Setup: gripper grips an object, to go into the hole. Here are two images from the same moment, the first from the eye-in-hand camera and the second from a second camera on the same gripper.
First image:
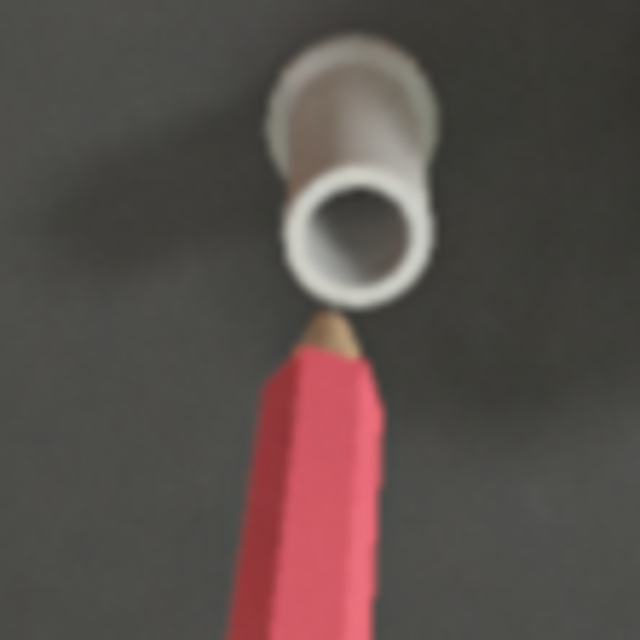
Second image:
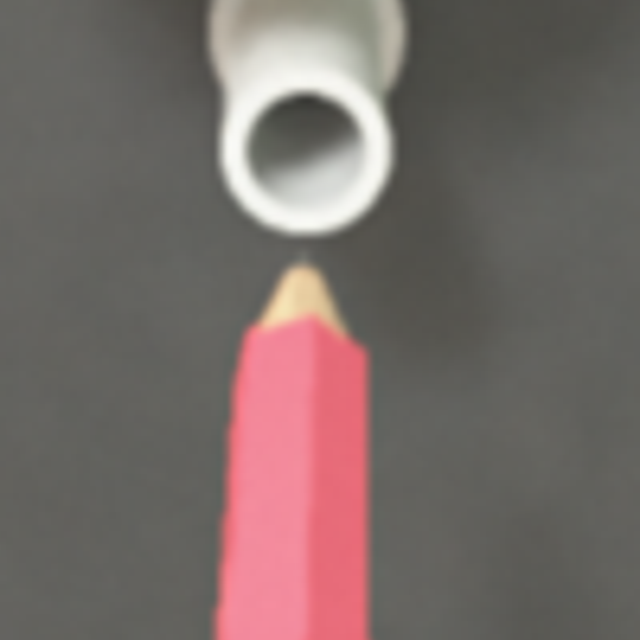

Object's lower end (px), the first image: (331, 307)
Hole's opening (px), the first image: (358, 237)
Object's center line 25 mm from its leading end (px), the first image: (318, 442)
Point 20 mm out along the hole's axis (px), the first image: (362, 334)
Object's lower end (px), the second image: (304, 259)
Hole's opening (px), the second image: (305, 151)
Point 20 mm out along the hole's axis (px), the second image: (304, 253)
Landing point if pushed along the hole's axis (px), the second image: (305, 183)
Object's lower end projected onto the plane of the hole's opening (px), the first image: (329, 236)

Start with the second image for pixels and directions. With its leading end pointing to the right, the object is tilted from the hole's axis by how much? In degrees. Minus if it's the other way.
1

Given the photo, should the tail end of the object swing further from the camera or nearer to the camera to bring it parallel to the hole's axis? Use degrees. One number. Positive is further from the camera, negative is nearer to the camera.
-3

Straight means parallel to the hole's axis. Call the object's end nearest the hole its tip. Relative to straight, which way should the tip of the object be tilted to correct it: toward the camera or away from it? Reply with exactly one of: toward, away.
away

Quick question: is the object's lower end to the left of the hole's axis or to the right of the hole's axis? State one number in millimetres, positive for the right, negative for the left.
0

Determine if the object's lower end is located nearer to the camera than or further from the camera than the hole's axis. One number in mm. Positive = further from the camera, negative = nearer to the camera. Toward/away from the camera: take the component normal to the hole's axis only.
3

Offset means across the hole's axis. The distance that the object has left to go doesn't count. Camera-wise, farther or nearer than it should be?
Farther

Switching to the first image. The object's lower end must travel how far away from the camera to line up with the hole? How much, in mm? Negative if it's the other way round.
0
